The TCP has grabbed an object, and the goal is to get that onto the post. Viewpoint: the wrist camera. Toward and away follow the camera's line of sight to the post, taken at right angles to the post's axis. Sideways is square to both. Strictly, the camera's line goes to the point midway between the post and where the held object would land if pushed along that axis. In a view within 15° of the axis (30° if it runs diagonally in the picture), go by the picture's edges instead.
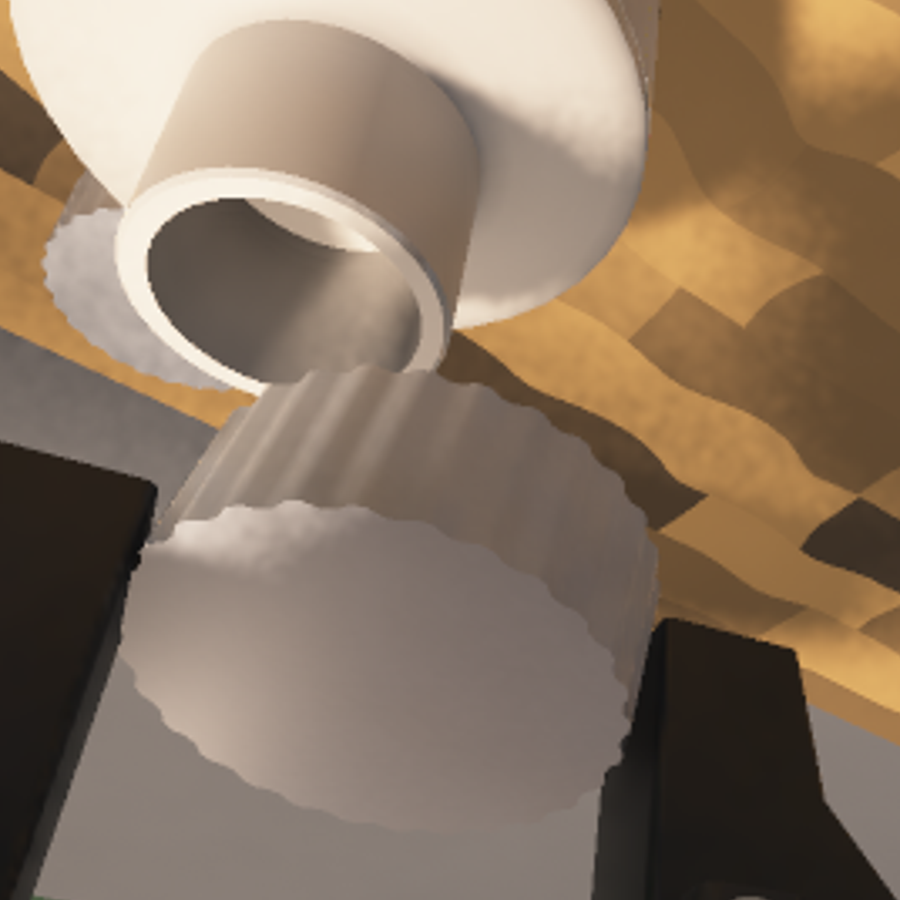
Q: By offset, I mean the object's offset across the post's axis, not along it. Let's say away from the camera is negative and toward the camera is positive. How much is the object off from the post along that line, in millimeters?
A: +7 mm
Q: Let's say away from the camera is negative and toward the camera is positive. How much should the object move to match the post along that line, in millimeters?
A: -7 mm
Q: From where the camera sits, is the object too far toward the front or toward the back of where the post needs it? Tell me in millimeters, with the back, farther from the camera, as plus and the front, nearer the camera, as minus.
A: -7 mm
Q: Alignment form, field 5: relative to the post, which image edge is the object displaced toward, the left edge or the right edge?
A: Right edge
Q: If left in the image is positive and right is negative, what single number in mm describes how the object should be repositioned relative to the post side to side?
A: +13 mm
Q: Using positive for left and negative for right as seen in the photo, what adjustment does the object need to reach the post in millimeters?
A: +13 mm
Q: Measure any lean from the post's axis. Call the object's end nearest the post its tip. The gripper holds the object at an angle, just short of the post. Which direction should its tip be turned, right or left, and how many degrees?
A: Left, 9 degrees
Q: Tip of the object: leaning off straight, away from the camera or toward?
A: Away
